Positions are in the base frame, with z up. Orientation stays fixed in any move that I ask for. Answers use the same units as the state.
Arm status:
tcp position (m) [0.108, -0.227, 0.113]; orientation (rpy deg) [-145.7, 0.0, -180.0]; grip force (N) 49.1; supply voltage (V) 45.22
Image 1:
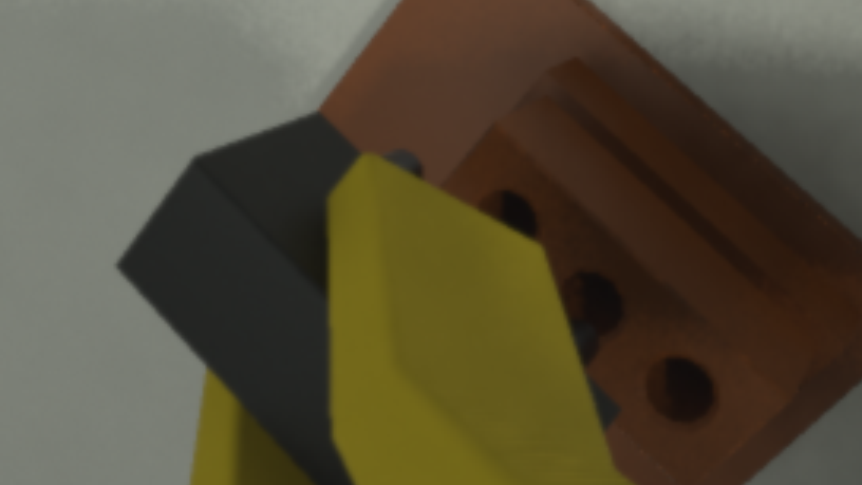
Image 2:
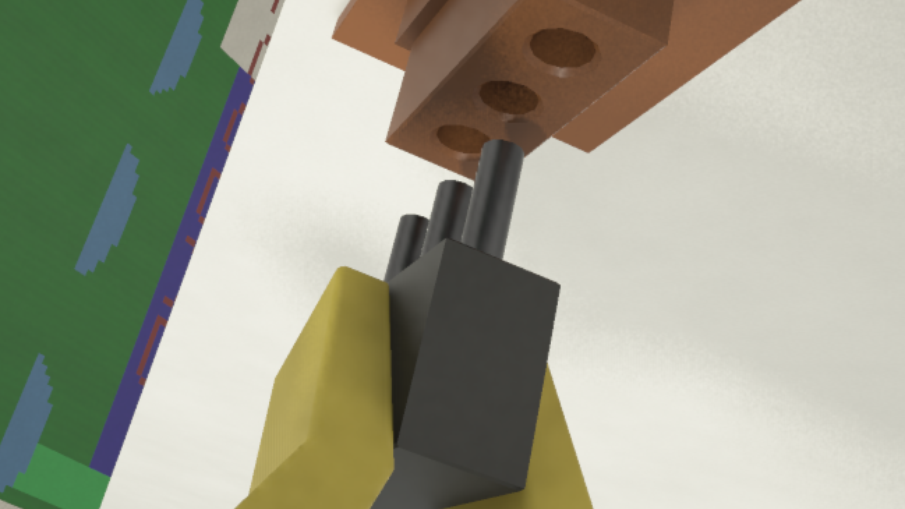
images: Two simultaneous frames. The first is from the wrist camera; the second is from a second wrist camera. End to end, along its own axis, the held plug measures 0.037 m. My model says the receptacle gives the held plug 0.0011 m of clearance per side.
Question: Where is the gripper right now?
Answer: [0.108, -0.227, 0.113]

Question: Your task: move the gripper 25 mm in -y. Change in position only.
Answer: [0.000, -0.025, 0.000]

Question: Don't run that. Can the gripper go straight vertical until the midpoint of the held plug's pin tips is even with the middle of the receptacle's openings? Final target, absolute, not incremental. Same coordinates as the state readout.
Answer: [0.108, -0.227, 0.106]
